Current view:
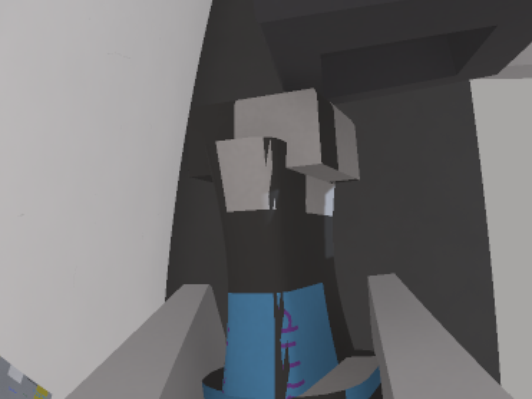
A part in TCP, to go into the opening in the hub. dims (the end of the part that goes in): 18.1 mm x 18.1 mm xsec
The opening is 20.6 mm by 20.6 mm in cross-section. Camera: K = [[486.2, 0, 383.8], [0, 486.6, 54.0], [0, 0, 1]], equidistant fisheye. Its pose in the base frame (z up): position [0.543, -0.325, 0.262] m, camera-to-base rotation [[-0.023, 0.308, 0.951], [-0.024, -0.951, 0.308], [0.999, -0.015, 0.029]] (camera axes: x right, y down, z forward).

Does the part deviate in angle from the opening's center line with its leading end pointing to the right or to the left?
Right
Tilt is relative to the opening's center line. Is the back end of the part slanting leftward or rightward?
It slants leftward.
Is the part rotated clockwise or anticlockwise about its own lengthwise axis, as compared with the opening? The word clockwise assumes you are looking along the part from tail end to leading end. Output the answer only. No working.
Anticlockwise
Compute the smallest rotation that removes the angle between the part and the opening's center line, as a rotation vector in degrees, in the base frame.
[-6, 1, 4]
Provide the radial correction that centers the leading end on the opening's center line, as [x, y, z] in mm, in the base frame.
[-6.5, 3.2, 17.7]
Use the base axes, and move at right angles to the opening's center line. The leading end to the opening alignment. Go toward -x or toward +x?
-x
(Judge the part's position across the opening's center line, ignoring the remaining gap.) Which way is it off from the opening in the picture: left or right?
Left
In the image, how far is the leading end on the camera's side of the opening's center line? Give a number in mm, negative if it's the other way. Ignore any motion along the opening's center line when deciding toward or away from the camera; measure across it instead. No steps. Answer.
-7.0
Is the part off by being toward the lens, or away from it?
Away from the lens, 7.0 mm.
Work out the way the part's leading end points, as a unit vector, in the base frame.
[0.07, 0.99, -0.08]
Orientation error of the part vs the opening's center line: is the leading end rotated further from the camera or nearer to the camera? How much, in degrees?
4° further
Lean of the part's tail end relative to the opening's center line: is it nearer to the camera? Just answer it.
Yes
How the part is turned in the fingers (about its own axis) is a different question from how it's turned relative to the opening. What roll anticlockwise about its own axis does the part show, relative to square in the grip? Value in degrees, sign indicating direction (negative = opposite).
16
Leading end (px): (277, 114)
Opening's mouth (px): (400, 66)
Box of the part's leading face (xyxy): [193, 88, 350, 133]
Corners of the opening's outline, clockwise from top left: (320, 54), (498, 25), (456, 75), (324, 99)
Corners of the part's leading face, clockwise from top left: (193, 107), (314, 88), (350, 119), (250, 133)
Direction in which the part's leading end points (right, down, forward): [-0.10, -0.92, 0.37]
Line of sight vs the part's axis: 74°
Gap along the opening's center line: 1.7 mm
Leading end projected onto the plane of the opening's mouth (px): (275, 103)
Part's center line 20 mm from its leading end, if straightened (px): (302, 254)
